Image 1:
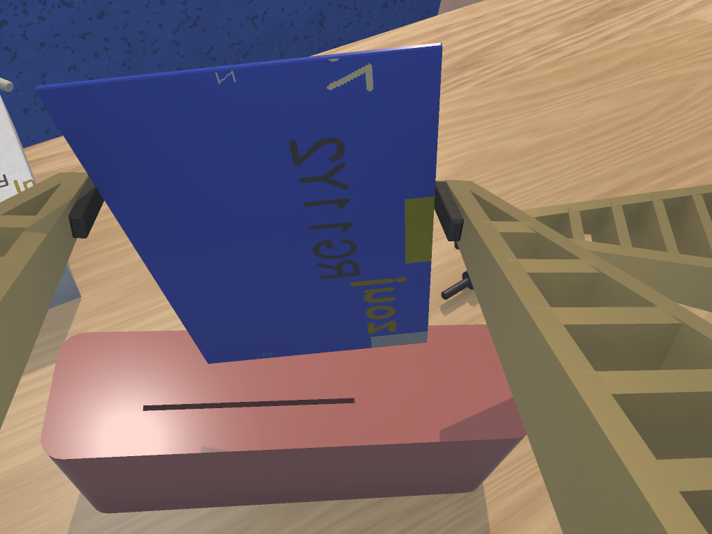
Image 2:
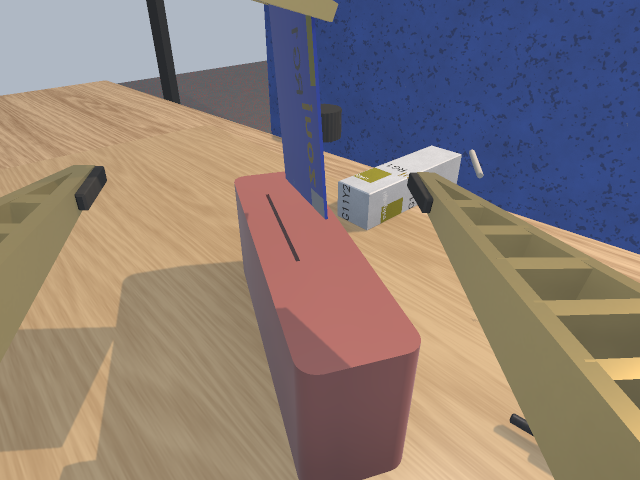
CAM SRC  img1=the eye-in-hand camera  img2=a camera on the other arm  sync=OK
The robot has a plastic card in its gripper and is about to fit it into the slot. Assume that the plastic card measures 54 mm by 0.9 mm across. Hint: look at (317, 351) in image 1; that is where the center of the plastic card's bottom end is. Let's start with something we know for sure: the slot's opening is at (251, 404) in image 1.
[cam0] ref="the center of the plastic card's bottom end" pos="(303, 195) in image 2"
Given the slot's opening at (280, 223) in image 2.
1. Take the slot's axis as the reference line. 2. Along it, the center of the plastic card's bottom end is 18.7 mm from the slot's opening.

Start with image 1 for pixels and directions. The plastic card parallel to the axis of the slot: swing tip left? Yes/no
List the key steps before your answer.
Tip at (317, 351)
50 mm back along its center line: (283, 229)
If it were straight, that would be at (333, 223)
The difference has a component of 49.9 px left
At about 5.57 px/mm, that's 49.9 / 5.57 = 9.0 mm
Its back end leans asin(9.0 / 50) = 10° that way, so its tip points right
Answer: yes
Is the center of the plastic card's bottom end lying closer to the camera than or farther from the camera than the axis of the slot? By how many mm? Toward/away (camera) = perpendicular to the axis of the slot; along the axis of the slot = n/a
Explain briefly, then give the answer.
Image 1: tip at (317, 351), slot at (251, 404)
Image 2: tip at (303, 195), slot at (280, 223)
Let g be the gap along the axis, d the offset away from image 1's camera, and s the offset to the right in image 1
s ≈ 16.2 mm
In image 1 it looks 10.8 mm out along the axis: 0.39 g + 0.91 d - 0.11 s = 10.8
In image 2 it looks 8.9 mm out along the axis: 0.87 g + 0.07 d - 0.48 s = 8.9
Solving: g = 18.7 mm, d = 5.8 mm
Answer: 5.8 mm farther
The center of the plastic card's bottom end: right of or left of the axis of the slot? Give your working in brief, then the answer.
Tip at (317, 351), slot at (251, 404)
Gap along the axis ≈ 18.7 mm
Pushed straight in, it lands at (313, 384)
Its miss has a component of 61.4 px right
Scale that way ≈ 3.79 px/mm
Offset = 61.4 / 3.79 = 16.2 mm
Answer: right
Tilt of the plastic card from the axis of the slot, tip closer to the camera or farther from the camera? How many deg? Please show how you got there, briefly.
If it were straight, the plastic card would be seen about 28° from end-on
It's seen about 27° from end-on
Its back end leans 28 - 27 = 1° closer to the camera, so its tip points farther from the camera
Answer: 1° farther
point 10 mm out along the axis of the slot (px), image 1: (250, 388)
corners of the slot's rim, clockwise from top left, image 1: (146, 405), (351, 398), (351, 403), (146, 410)
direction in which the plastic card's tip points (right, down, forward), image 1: [0.07, 0.55, 0.83]
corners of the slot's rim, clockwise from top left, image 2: (265, 195), (269, 194), (299, 259), (295, 260)
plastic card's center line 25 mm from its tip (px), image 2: (296, 120)
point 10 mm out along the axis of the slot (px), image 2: (279, 200)
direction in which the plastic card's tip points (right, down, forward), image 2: [0.07, 0.93, 0.35]
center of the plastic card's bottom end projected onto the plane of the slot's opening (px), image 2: (304, 242)
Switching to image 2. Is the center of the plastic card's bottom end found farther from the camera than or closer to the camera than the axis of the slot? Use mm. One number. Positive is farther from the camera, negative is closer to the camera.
-14.9
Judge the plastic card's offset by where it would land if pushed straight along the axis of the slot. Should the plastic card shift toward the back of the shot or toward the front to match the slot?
Toward the back
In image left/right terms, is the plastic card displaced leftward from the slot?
No
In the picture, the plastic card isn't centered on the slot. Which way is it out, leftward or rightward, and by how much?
Rightward, 8.6 mm
